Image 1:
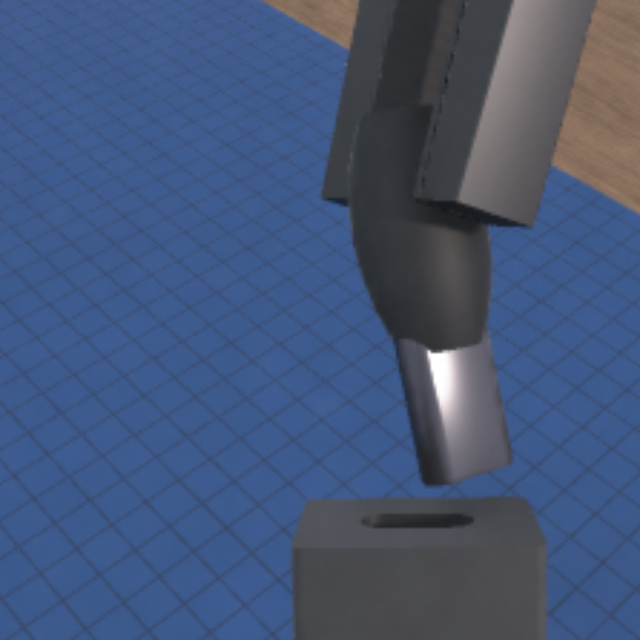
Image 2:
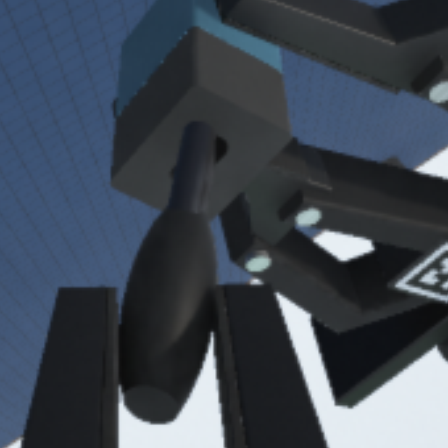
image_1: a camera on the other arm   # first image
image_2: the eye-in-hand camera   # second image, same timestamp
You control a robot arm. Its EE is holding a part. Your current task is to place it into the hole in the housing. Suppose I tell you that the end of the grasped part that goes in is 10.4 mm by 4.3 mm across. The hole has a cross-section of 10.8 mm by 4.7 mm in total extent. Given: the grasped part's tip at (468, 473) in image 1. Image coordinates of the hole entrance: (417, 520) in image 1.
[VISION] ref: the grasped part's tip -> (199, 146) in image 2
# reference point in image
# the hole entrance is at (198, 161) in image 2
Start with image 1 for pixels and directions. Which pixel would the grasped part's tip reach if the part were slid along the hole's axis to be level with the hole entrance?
(469, 510)
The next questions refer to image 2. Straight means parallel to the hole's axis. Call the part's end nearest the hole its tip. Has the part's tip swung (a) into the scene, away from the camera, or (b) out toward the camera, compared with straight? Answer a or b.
b
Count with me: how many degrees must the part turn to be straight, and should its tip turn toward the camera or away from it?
6 degrees, away from the camera.
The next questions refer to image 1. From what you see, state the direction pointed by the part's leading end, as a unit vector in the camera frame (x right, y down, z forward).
[0.20, 0.98, 0.03]
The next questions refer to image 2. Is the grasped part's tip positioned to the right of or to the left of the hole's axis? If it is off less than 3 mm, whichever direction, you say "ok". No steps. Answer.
ok
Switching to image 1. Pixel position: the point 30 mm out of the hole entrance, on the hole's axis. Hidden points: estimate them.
(413, 202)
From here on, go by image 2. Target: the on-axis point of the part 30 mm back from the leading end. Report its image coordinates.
(160, 354)
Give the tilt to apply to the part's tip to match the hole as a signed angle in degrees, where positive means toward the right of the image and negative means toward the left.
-9°
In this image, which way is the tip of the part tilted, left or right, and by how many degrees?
Right, 9 degrees
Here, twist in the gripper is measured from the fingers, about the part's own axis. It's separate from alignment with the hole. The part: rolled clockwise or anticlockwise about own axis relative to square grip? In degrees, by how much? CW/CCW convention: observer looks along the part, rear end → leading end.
0 degrees
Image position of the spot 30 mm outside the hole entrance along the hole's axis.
(203, 346)
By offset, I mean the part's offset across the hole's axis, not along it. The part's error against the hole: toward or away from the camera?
Toward
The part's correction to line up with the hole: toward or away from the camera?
Away
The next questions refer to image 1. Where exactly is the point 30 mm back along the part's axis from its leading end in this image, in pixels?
(409, 172)
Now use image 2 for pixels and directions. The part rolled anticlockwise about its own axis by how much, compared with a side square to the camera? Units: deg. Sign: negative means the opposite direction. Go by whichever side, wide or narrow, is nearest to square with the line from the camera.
6
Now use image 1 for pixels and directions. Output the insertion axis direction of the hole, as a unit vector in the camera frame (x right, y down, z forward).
[0.02, 0.99, 0.10]
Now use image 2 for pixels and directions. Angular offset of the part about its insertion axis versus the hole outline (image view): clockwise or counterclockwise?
counterclockwise
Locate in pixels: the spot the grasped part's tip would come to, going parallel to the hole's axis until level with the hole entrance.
(199, 127)
